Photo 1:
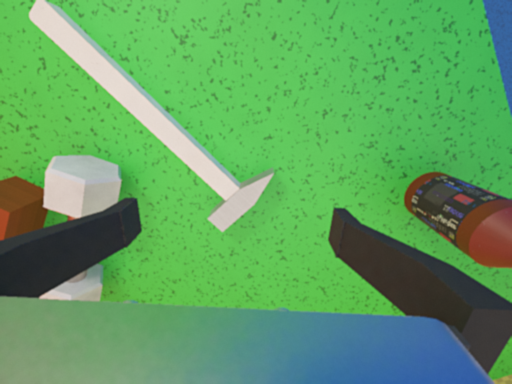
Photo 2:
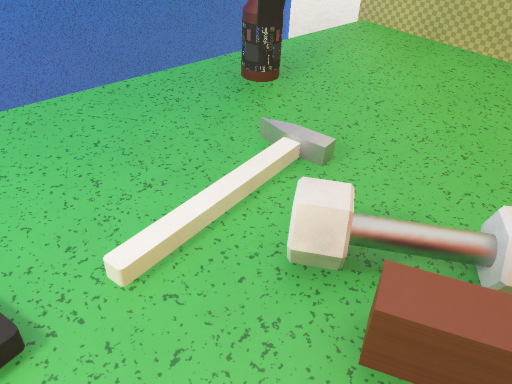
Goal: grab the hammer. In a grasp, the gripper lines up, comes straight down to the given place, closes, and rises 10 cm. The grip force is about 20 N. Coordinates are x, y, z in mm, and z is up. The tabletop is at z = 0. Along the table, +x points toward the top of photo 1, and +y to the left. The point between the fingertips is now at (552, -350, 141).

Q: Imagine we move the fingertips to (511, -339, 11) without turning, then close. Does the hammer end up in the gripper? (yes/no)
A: yes

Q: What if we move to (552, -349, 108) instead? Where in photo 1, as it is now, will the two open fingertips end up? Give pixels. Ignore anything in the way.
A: (163, 192) and (316, 199)

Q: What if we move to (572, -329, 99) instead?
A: (133, 157) and (284, 164)

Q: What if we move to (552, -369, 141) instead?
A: (177, 215) and (368, 224)

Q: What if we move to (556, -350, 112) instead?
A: (160, 188) and (318, 195)
